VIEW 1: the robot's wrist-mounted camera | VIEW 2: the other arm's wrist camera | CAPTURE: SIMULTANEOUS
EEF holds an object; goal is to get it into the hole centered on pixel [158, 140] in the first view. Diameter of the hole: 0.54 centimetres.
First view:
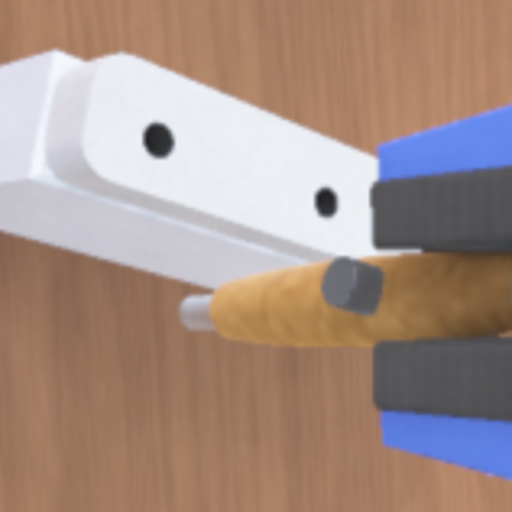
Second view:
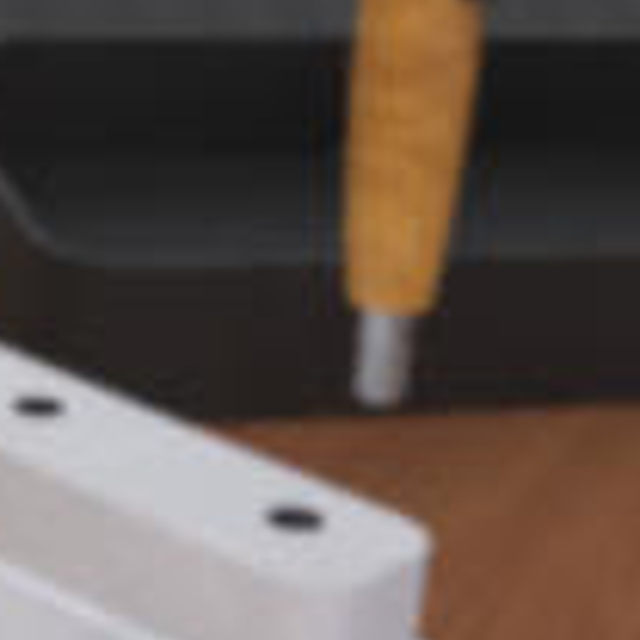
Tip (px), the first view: (192, 313)
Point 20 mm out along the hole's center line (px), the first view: (242, 126)
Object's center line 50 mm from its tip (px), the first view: (439, 296)
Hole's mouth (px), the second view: (295, 519)
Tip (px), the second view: (378, 393)
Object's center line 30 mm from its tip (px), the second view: (411, 93)
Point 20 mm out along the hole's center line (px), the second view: (318, 306)
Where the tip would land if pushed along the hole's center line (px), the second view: (375, 422)
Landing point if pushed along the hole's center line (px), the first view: (180, 313)
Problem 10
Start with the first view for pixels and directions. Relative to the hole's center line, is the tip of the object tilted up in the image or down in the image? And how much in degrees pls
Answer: Down, 2 degrees
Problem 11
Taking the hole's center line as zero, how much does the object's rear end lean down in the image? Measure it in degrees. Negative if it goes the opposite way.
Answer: -2
